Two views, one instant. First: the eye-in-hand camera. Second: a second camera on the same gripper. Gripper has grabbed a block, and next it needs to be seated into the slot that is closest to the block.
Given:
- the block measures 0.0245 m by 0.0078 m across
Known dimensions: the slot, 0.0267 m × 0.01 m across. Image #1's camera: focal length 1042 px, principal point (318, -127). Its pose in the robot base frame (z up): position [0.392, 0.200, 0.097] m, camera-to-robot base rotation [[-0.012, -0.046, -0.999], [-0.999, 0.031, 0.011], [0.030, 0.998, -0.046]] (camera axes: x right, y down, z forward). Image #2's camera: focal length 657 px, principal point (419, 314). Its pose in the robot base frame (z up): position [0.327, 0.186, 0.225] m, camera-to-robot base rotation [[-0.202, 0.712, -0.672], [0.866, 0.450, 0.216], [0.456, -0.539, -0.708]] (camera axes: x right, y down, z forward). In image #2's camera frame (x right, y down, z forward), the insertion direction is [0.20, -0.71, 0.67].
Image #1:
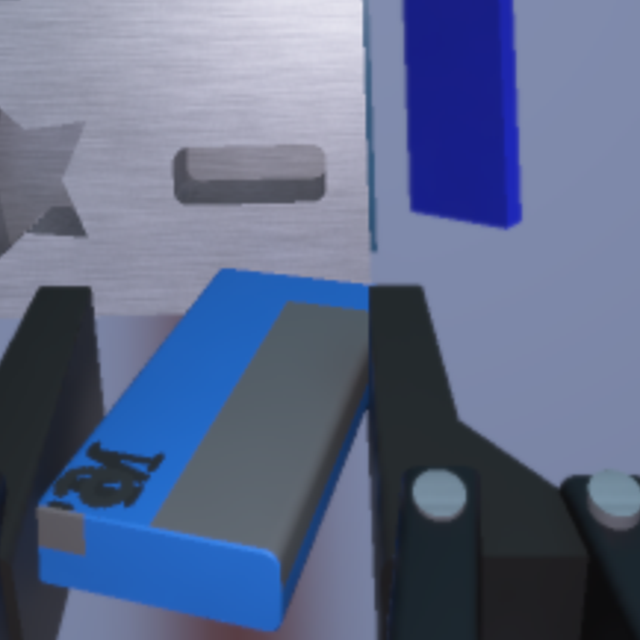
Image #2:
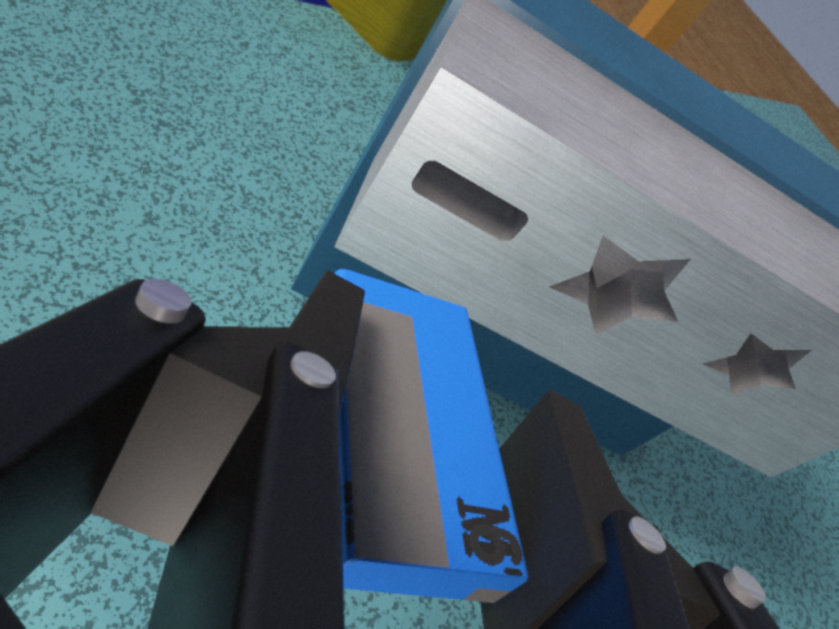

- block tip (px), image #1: (304, 303)
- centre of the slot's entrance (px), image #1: (249, 174)
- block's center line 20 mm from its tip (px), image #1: (252, 393)
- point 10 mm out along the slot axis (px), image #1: (244, 189)
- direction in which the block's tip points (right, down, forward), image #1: [0.28, -0.11, 0.95]
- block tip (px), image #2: (396, 303)
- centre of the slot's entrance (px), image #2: (469, 202)
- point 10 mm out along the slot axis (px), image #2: (462, 230)
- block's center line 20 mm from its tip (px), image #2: (408, 400)
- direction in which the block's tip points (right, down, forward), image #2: [-0.12, -0.72, 0.69]
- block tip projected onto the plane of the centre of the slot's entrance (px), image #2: (443, 157)
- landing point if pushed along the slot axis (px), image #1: (310, 211)
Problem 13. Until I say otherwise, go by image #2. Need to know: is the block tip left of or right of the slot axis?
left
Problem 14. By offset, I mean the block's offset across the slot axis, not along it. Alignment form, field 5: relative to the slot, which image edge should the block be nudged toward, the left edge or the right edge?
Right edge
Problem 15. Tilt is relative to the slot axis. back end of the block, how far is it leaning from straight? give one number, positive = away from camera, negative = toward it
-4°
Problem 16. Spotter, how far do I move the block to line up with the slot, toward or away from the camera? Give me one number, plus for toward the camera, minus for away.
-9.3 mm
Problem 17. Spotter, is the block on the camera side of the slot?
Yes
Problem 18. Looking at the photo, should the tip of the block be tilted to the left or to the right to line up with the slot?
To the right.
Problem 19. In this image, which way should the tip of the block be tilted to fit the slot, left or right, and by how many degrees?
Right, 18 degrees
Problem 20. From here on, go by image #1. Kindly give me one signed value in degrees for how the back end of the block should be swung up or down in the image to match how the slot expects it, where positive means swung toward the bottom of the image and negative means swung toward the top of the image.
-9°
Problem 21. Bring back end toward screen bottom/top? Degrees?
Toward screen top, 9°
